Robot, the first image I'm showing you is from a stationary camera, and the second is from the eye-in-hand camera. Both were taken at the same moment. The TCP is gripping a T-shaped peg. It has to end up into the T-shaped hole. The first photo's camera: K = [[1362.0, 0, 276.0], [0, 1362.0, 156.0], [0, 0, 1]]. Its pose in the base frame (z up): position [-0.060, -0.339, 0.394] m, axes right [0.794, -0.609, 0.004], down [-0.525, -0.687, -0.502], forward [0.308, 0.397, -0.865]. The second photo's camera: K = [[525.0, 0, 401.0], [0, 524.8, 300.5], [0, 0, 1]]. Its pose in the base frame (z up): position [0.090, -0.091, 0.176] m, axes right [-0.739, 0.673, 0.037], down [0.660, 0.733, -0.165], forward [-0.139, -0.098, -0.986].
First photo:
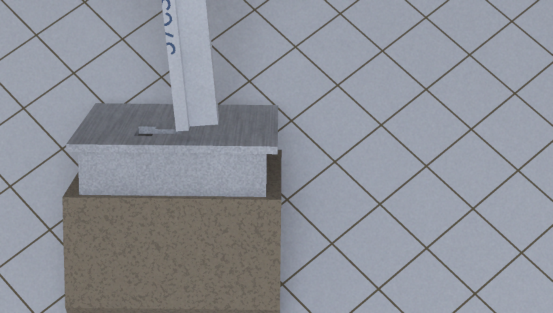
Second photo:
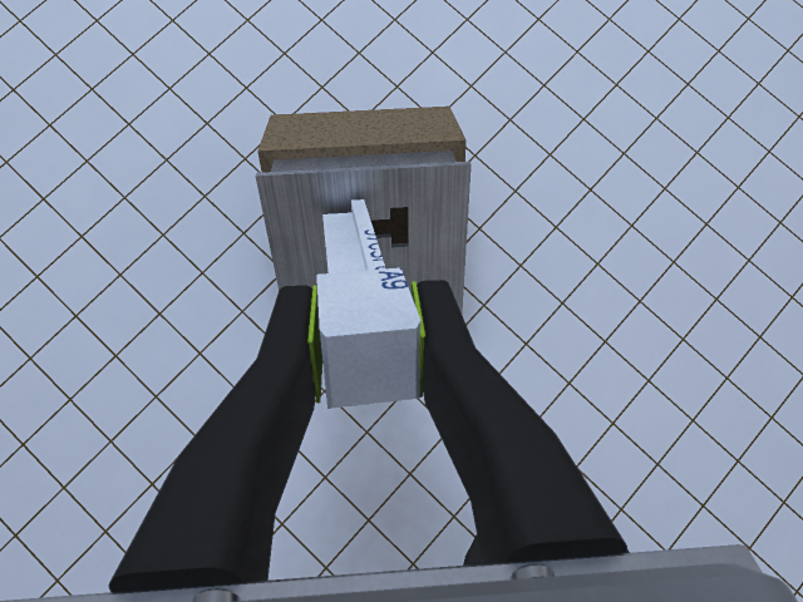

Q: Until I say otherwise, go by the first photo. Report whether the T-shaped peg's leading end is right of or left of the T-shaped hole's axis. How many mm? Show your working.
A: Tip at [198, 123], T-shaped hole at [159, 131]
Gap along the axis ≈ 4.2 mm
Pushed straight in, it lands at [198, 135]
Its miss has a component of 39.2 px right
Scale that way ≈ 3.04 px/mm
Offset = 39.2 / 3.04 = 12.9 mm
Final answer: 12.9 mm right
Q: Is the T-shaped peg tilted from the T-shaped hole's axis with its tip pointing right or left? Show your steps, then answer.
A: Tip at [198, 123]
30 mm back along its center line: [189, 34]
If it were straight, that would be at [198, 32]
The difference has a component of 9.2 px left
At about 3.12 px/mm, that's 9.2 / 3.12 = 2.9 mm
Its rear end leans asin(2.9 / 30) = 6° that way, so its tip points right
Final answer: right
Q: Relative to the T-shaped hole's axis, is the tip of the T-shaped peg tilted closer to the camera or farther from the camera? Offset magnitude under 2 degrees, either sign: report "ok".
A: farther
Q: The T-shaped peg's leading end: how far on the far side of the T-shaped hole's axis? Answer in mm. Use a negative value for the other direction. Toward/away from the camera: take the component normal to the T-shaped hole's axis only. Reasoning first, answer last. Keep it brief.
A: The first photo: tip at [198, 123], T-shaped hole at [159, 131]
The second photo: tip at [344, 220], T-shaped hole at [386, 228]
Let g be the gap along the axis, d the offset away from the first photo's camera, and s the offset to the right in the first photo
s ≈ 12.9 mm
In the first photo it looks 2.6 mm out along the axis: 0.98 g + 0.21 d = 2.6
In the second photo it looks -3.9 mm out along the axis: 0.49 g + 0.87 d + 0.02 s = -3.9
Solving: g = 4.2 mm, d = -7.1 mm
Final answer: -7.1
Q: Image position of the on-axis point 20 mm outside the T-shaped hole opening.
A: [158, 72]
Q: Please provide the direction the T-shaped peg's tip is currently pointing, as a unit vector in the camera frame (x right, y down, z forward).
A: [0.08, 0.93, 0.35]
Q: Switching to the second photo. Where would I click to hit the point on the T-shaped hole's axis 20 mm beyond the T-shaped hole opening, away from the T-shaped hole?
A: [389, 261]
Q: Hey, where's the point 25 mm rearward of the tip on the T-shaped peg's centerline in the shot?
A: [350, 252]
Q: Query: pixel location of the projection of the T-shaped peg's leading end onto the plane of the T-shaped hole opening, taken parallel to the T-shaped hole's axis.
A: [344, 214]
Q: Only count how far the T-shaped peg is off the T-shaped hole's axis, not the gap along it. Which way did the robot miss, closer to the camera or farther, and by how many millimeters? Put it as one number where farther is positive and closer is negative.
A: -5.9 mm
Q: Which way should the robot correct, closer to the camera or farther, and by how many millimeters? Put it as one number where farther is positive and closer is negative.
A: +5.9 mm
